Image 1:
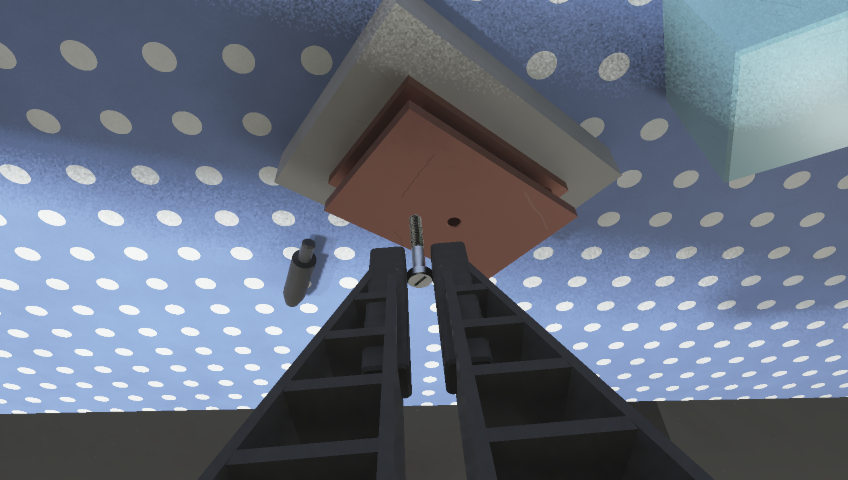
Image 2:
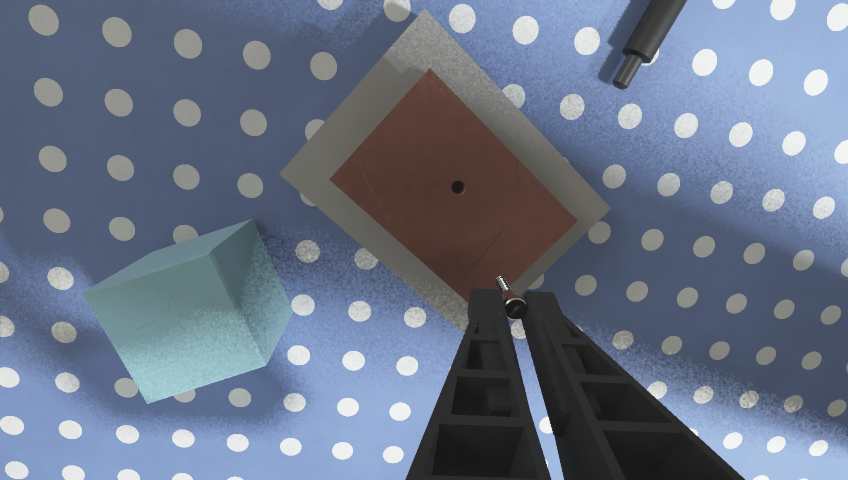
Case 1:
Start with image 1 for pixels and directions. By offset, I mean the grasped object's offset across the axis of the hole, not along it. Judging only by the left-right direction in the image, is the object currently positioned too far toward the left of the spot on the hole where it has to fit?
Yes
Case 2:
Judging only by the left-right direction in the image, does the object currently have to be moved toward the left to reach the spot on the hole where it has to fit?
No
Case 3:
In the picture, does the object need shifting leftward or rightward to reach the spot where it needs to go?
It needs shifting rightward.
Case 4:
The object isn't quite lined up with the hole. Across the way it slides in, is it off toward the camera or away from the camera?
toward
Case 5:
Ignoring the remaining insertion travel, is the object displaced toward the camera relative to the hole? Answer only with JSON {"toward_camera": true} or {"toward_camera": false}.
{"toward_camera": true}
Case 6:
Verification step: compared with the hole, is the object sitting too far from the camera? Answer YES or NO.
NO
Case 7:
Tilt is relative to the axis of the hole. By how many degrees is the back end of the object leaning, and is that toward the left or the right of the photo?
2.0°, toward the right.
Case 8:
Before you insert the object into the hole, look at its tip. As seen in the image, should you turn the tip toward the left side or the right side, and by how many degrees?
The right side, 2.0 degrees
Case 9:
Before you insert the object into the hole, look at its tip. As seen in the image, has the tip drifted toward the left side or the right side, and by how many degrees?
The left side, 2.0 degrees
